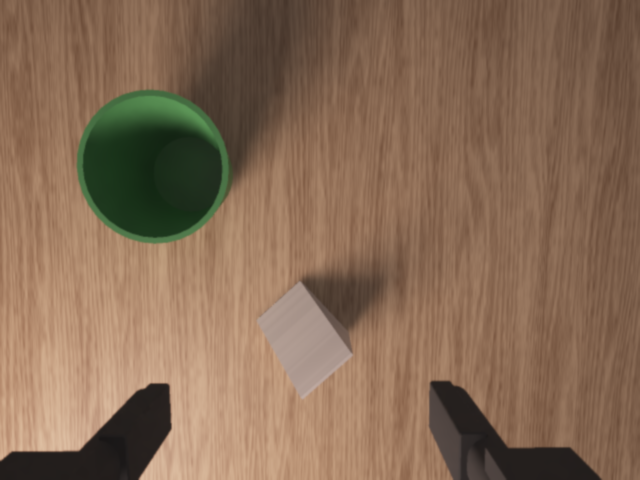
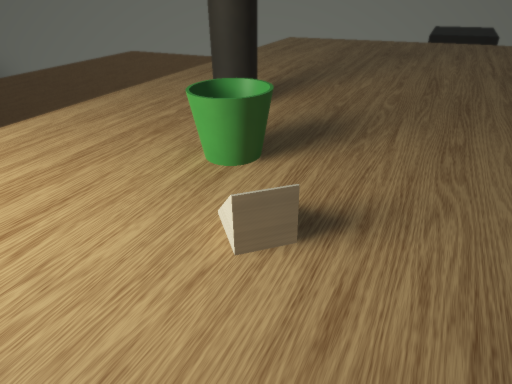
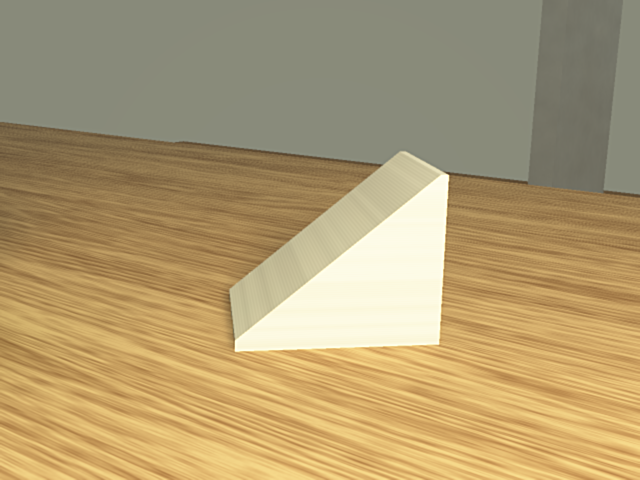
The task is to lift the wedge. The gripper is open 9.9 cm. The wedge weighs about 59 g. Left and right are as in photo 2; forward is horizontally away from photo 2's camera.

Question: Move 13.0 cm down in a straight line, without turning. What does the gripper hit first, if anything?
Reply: Nothing
